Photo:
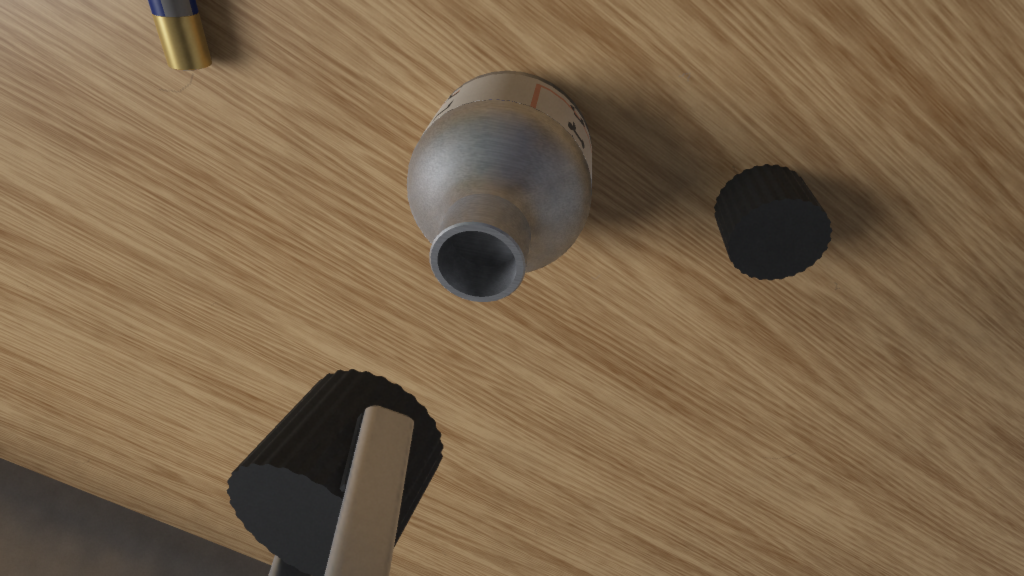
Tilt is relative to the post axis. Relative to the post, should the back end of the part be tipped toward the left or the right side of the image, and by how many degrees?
Toward the right side, 12 degrees
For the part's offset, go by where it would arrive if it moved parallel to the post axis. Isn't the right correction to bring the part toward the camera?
Yes
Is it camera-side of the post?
No.
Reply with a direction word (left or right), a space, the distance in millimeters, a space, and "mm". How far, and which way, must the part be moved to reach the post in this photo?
right 10 mm
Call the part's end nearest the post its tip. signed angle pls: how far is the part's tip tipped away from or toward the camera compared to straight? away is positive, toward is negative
+2°
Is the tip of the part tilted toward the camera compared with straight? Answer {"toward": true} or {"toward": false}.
{"toward": false}
